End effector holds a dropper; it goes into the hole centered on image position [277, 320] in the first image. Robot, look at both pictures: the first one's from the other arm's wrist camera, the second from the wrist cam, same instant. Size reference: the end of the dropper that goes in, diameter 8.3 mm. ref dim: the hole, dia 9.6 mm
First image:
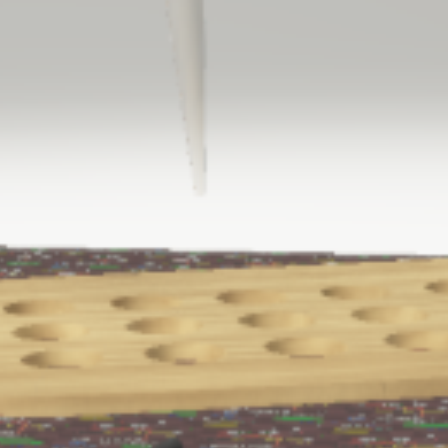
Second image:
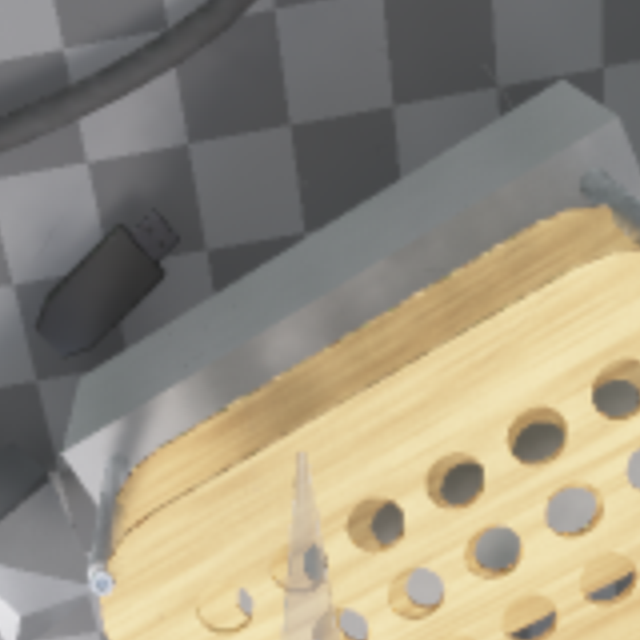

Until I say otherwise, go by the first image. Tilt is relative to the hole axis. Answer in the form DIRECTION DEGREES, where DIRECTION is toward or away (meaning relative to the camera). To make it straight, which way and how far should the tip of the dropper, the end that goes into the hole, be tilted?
toward 10
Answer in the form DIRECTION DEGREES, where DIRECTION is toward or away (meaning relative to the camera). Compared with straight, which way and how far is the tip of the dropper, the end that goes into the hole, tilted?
away 10
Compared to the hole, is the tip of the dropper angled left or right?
Right.
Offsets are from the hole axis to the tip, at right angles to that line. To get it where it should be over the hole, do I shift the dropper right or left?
right
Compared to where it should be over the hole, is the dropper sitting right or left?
left
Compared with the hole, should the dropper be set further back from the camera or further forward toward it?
Further forward
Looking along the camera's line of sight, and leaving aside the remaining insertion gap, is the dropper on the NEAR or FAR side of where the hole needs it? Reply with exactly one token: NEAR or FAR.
FAR
